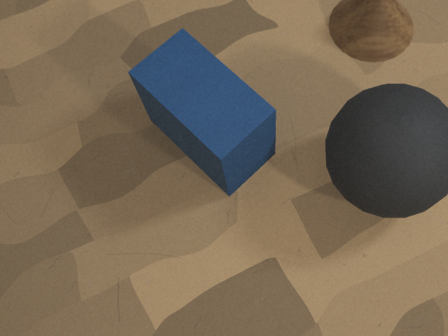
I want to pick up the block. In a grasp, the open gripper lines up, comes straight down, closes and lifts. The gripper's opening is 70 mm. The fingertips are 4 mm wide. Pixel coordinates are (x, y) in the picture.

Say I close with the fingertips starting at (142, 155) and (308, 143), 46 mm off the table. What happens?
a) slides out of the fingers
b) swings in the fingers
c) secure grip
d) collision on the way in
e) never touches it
a
